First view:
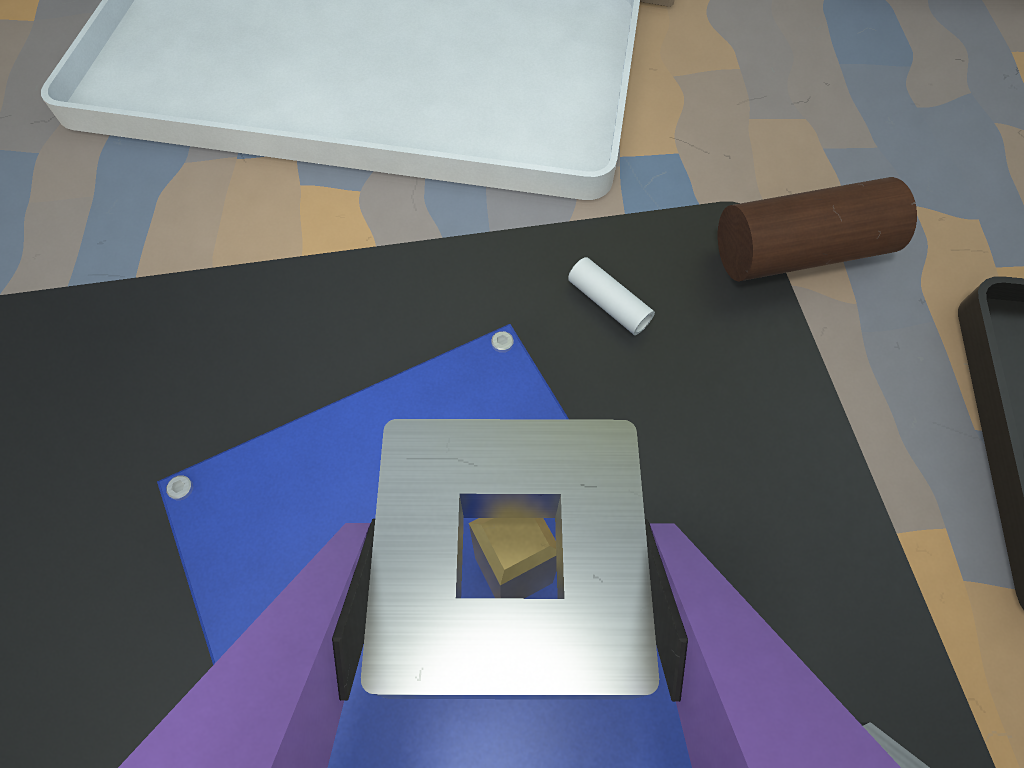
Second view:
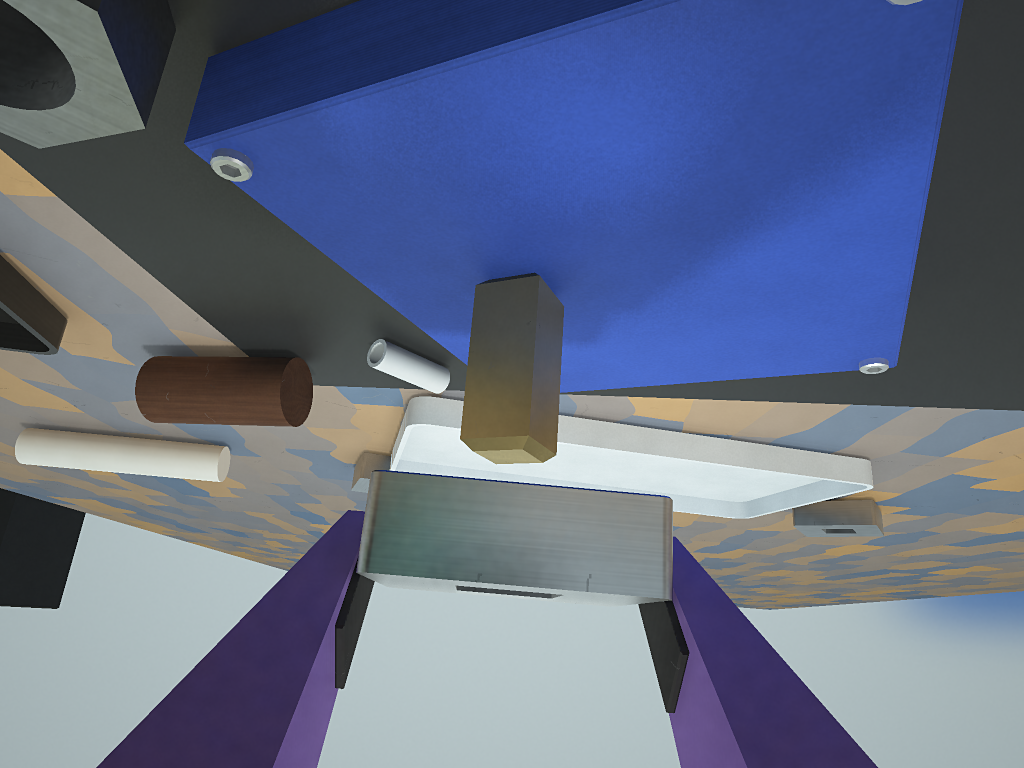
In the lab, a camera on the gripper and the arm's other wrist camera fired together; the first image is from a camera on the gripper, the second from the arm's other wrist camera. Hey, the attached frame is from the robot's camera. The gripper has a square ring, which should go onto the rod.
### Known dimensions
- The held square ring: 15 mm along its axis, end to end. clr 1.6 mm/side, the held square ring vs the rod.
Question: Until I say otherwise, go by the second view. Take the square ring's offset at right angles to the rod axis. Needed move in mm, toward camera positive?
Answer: -8 mm
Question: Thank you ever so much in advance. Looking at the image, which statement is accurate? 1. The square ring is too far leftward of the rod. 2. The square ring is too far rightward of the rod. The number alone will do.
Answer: 2
